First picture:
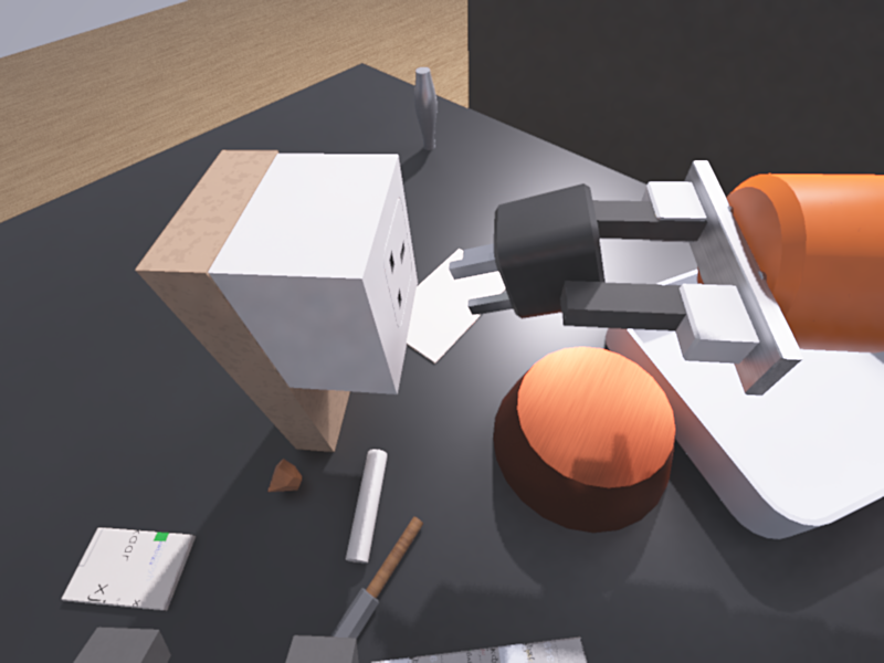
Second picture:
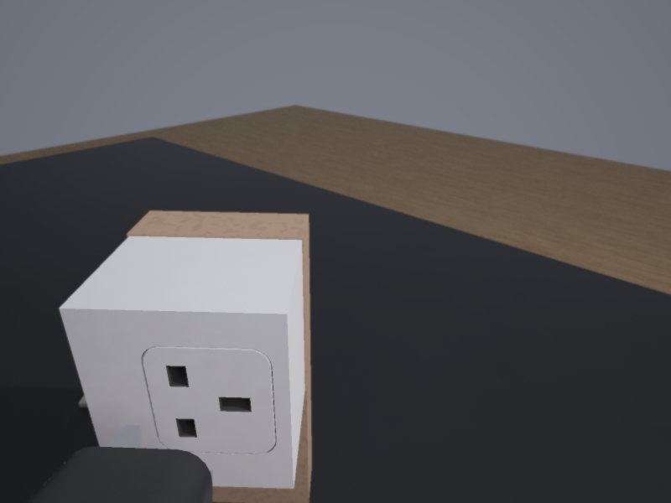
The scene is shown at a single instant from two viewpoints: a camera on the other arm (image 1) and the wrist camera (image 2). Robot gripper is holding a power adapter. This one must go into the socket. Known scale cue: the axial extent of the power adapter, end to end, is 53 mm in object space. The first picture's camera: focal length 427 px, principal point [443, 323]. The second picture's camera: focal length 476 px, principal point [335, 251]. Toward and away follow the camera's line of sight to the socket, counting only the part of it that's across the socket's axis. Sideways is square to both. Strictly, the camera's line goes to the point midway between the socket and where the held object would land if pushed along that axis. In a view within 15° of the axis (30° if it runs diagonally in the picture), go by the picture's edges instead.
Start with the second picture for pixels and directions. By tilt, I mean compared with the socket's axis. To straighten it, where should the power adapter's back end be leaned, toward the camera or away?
It should be leaned away from the camera.

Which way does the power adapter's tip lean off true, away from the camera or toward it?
Away

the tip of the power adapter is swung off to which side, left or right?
right

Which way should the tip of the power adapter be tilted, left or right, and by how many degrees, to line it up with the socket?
Left, 5.8 degrees

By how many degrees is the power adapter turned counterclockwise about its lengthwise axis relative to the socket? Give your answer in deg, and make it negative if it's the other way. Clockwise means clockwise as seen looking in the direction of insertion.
-0.9

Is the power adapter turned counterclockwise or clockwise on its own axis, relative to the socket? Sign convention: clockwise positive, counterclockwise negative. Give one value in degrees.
0.9
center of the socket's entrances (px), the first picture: [399, 264]
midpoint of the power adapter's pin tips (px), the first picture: [462, 273]
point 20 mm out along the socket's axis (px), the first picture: [446, 266]
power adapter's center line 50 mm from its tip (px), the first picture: [589, 247]
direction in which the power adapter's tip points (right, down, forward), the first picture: [-0.93, 0.15, 0.34]
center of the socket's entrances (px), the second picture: [211, 403]
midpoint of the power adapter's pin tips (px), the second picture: [170, 474]
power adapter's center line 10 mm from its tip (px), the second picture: [156, 498]
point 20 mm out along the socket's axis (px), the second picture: [193, 456]
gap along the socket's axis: 26.7 mm
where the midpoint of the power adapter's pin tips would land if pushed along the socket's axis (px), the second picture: [198, 401]
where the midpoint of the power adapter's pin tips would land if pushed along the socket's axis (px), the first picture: [397, 270]
